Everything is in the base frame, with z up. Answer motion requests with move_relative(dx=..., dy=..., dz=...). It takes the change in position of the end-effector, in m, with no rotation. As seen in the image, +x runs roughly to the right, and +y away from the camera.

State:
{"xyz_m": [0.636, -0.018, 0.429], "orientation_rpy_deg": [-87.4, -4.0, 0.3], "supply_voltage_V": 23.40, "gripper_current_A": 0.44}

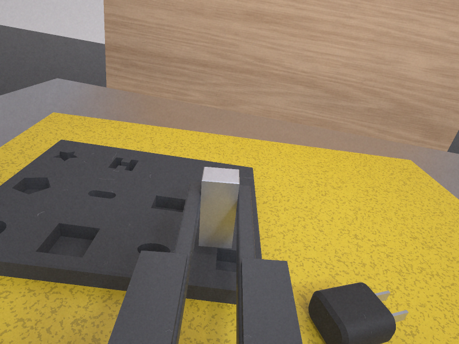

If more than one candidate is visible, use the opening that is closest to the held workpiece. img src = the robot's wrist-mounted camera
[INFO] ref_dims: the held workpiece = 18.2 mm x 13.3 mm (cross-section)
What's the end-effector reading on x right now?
0.636
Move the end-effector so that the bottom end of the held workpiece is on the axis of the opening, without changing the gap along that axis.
move_relative(dx=0.013, dy=-0.005, dz=0.000)
